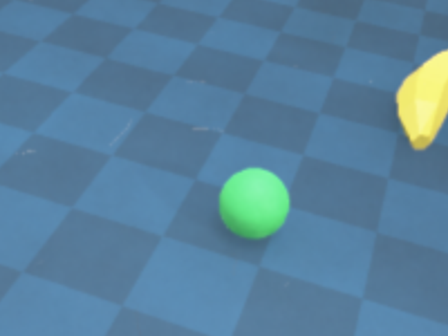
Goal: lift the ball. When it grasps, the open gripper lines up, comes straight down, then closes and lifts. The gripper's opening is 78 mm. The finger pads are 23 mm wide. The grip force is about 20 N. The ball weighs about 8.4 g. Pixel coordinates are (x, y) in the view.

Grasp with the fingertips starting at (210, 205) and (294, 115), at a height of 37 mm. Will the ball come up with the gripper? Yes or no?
No
